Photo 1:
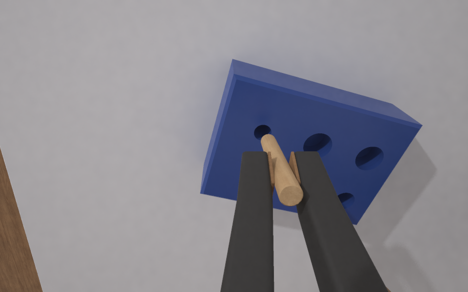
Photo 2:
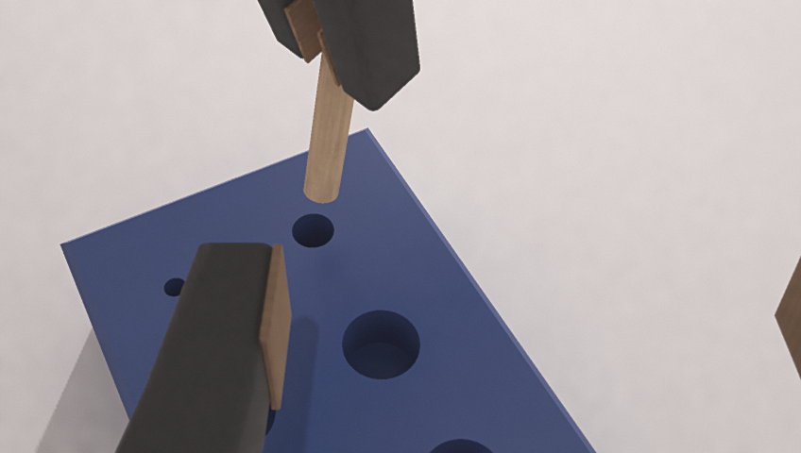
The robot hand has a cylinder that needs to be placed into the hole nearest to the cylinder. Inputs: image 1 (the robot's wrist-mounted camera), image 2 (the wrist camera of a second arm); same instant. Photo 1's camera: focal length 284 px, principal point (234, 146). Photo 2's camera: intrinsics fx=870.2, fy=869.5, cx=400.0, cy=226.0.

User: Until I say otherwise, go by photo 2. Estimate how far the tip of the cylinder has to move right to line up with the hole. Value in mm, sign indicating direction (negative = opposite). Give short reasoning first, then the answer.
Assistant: Tip at (320, 192), hole at (313, 230)
Gap along the axis ≈ 12.7 mm
Pushed straight in, it lands at (323, 228)
Its miss has a component of 10.0 px right
Scale that way ≈ 4.64 px/mm
Offset = 10.0 / 4.64 = 2.2 mm
So: -2.2
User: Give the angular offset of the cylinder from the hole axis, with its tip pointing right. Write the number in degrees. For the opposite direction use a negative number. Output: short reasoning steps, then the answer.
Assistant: Tip at (320, 192)
20 mm back along its center line: (332, 114)
If it were straight, that would be at (317, 125)
The difference has a component of 16.3 px right
At about 5.34 px/mm, that's 16.3 / 5.34 = 3.1 mm
Its rear end leans asin(3.1 / 20) = 9° that way, so its tip points left
So: -9
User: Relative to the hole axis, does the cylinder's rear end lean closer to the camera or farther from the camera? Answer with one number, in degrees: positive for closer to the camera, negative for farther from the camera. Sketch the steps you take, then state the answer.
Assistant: If it were straight, the cylinder would be seen about 38° from end-on
It's seen about 48° from end-on
Its rear end leans 48 - 38 = 10° farther from the camera, so its tip points closer to the camera
So: -10
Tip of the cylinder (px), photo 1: (268, 141)
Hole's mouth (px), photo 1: (262, 132)
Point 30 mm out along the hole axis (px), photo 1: (270, 164)
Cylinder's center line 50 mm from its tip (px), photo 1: (286, 185)
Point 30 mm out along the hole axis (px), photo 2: (306, 137)
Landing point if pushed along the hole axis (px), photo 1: (265, 129)
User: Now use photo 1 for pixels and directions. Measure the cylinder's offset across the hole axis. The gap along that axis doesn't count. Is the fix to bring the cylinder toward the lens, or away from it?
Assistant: Away from the lens, 1.5 mm.
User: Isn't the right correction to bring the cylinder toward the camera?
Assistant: No
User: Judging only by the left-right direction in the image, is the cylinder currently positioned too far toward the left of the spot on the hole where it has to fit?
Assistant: No
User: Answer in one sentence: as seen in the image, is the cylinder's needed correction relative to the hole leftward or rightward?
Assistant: Its needed correction is leftward.
